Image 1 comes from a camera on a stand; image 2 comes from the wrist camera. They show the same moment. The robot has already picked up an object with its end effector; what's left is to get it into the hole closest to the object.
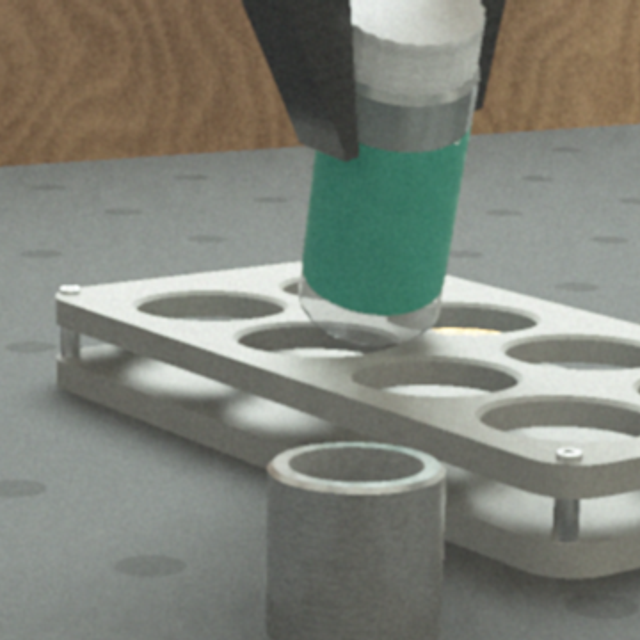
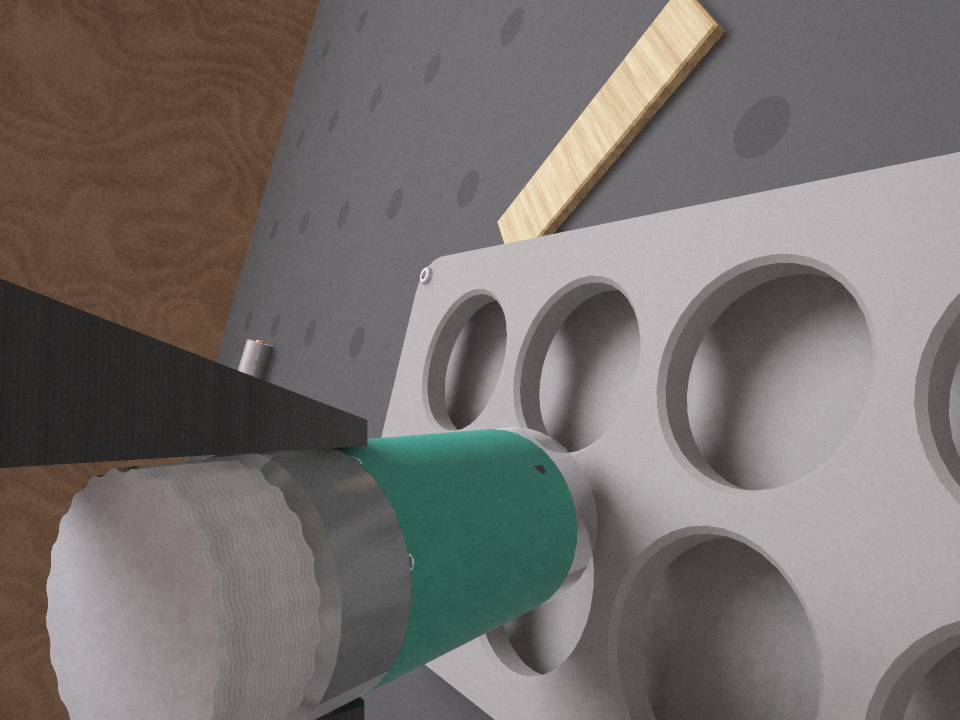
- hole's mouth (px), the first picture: [315, 338]
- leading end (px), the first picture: [368, 306]
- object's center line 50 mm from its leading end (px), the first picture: [394, 121]
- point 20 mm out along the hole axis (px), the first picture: [317, 250]
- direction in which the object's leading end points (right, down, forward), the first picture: [-0.10, 0.76, 0.64]
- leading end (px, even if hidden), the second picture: [523, 512]
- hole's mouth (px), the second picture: [526, 577]
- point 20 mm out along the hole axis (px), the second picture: [439, 567]
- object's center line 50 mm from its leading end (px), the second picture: [330, 566]
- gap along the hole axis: 6.3 mm
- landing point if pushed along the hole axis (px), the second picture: [548, 517]
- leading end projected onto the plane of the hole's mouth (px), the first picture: [367, 334]
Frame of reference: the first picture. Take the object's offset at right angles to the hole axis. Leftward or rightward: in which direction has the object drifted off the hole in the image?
Rightward
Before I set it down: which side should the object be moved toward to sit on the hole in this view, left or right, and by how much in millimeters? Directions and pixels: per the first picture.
Left, 11.7 millimeters
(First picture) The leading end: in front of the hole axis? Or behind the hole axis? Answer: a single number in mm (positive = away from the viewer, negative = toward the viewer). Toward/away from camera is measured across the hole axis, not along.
+5.1
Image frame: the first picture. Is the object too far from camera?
Yes
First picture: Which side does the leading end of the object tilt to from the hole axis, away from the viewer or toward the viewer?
away
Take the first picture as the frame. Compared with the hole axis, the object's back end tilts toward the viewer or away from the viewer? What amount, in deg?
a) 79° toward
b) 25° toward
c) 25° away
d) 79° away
b
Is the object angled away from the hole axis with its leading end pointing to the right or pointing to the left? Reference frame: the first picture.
left
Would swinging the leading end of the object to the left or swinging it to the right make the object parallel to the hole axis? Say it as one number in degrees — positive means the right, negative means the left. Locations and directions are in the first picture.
+5
